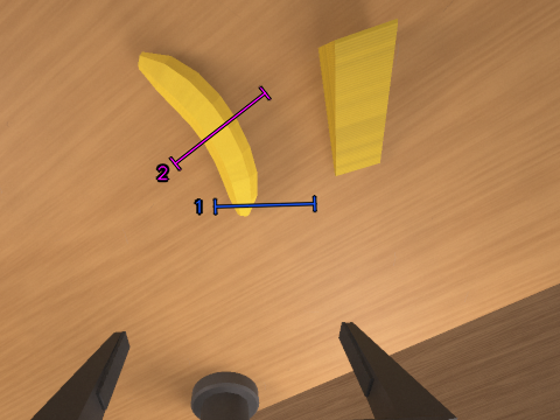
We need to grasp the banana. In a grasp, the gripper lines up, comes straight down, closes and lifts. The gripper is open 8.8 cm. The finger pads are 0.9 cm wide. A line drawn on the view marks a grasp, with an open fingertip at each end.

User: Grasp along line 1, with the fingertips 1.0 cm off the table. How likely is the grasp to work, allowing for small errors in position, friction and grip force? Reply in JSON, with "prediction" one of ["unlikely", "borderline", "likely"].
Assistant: {"prediction": "unlikely"}
